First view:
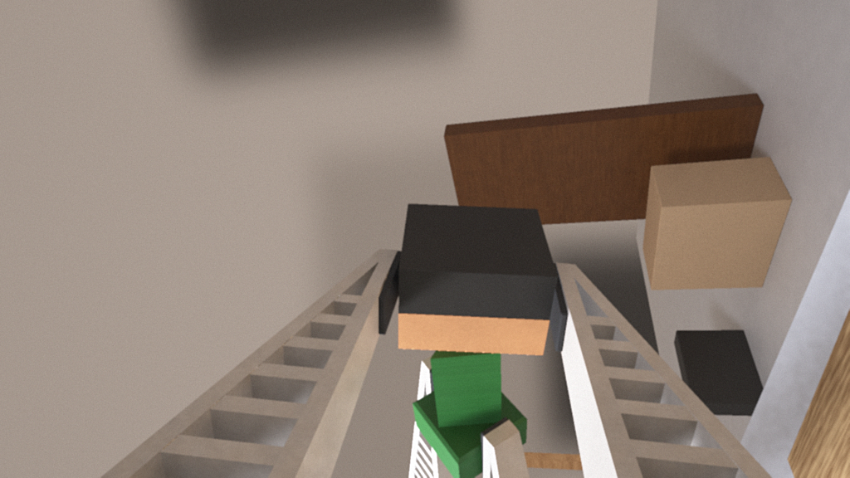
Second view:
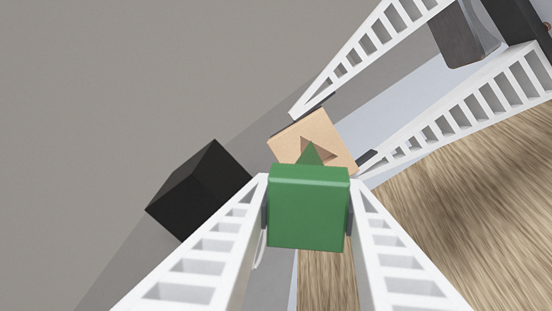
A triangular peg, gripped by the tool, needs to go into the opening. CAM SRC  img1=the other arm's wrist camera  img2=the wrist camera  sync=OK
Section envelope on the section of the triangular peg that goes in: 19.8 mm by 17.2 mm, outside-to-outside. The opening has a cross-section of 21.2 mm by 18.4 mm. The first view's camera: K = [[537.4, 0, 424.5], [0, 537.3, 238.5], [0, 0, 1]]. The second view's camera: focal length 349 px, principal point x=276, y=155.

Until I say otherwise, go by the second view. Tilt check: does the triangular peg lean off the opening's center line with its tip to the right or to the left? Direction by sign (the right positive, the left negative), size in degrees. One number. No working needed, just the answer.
2
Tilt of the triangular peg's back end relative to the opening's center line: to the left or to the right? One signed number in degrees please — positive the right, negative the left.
-2
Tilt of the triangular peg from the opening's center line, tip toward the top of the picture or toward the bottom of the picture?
Up
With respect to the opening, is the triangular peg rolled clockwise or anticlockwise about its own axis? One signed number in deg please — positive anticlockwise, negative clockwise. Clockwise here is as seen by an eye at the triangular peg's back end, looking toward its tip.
-34
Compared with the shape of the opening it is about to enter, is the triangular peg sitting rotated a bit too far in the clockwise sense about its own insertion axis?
Yes
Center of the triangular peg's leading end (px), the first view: x=463, y=340
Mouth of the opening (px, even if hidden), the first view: x=468, y=311
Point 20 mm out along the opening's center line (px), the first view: x=463, y=365
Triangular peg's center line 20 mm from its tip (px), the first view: x=466, y=384
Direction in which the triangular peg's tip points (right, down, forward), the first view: [-0.09, -0.79, -0.60]
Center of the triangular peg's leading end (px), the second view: x=309, y=163
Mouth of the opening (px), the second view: x=313, y=156
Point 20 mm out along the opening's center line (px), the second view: x=314, y=166
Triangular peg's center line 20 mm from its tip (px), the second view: x=308, y=182
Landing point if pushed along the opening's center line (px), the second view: x=309, y=158
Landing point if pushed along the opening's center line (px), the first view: x=466, y=306
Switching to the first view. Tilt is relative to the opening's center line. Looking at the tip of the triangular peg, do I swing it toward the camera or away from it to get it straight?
Away
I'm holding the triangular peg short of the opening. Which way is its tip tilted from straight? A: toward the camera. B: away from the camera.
A
